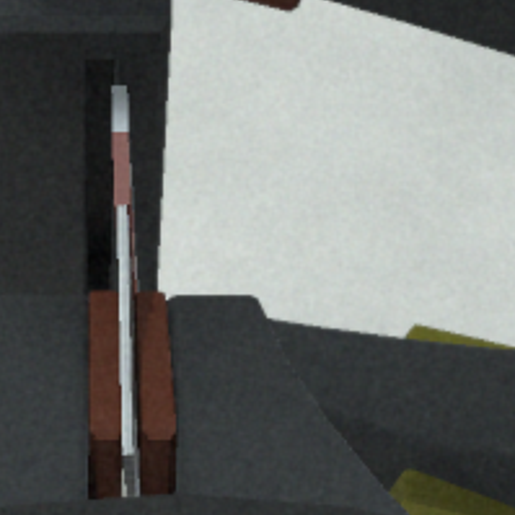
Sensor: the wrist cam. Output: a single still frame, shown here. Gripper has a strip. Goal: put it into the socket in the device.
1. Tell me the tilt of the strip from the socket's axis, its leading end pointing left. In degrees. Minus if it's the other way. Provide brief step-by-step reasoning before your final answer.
Leading end at [126, 197]
20 mm back along its center line: [131, 435]
If it were straight, that would be at [129, 427]
The difference has a component of 2.0 px right
At about 14.4 px/mm, that's 2.0 / 14.4 = 0.1 mm
Its tail end leans asin(0.1 / 20) = 0° that way
Answer: 0
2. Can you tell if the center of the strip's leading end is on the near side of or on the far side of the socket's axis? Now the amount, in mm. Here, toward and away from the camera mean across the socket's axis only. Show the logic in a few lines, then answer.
Leading end at [126, 197], socket at [100, 187]
Gap along the axis ≈ 0.9 mm
Pushed straight in, it lands at [126, 187]
Its miss has a component of 0.8 px to the far side
Scale that way ≈ 8.04 px/mm
Offset = 0.8 / 8.04 = 0.1 mm
Answer: far side, 0.1 mm
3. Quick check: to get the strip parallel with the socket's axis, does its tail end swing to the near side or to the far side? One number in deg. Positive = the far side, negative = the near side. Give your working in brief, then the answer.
If it were straight, the strip would be seen about 53° from end-on
It's seen about 56° from end-on
Its tail end leans 56 - 53 = 3° to the far side, so its leading end points to the near side
Answer: -3
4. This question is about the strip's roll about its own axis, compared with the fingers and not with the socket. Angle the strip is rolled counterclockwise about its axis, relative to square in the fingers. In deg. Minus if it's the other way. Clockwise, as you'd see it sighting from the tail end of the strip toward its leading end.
3
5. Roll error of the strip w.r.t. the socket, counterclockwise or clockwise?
counterclockwise
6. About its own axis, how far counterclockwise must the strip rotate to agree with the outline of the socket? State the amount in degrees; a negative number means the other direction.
-3
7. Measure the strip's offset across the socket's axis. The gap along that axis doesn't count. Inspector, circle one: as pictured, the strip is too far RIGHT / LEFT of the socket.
Right
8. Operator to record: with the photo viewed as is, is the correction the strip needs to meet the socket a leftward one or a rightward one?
Leftward
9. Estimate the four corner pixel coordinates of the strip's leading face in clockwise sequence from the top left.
[111, 87], [127, 86], [138, 291], [125, 292]
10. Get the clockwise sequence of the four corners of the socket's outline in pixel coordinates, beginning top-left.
[88, 62], [114, 62], [110, 293], [87, 293]
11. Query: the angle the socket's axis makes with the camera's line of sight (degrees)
52 degrees
